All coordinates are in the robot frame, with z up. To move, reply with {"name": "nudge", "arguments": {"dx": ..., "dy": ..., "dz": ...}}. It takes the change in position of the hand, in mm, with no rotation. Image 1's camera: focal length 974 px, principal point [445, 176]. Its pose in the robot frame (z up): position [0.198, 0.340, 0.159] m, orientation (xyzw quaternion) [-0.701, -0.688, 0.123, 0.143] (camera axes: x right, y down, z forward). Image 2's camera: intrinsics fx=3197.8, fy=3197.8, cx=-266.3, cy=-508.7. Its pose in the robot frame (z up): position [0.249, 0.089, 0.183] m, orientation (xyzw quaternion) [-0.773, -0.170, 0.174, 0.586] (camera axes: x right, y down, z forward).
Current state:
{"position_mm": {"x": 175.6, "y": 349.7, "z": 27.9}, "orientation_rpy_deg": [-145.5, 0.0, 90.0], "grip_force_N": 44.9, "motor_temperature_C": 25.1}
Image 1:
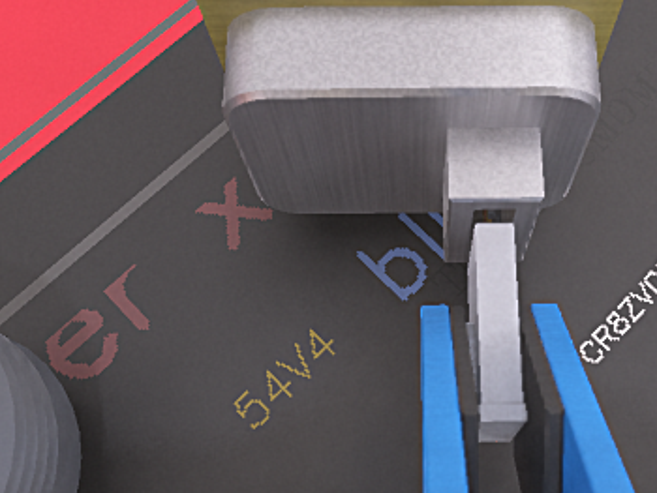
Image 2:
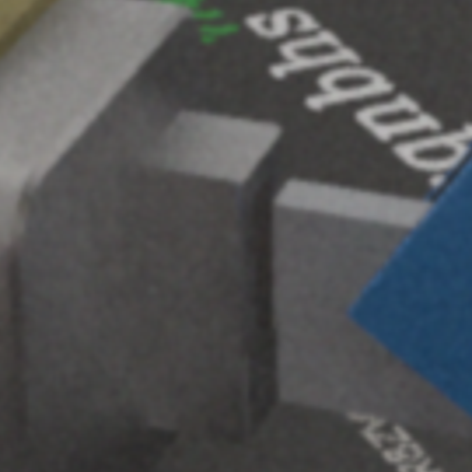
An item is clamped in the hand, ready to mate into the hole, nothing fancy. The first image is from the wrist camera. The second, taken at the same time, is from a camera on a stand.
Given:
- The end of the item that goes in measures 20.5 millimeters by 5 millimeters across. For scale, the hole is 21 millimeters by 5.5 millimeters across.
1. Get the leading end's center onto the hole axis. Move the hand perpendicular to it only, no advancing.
{"name": "nudge", "arguments": {"dx": 0.0, "dy": 0.1, "dz": 0.0}}
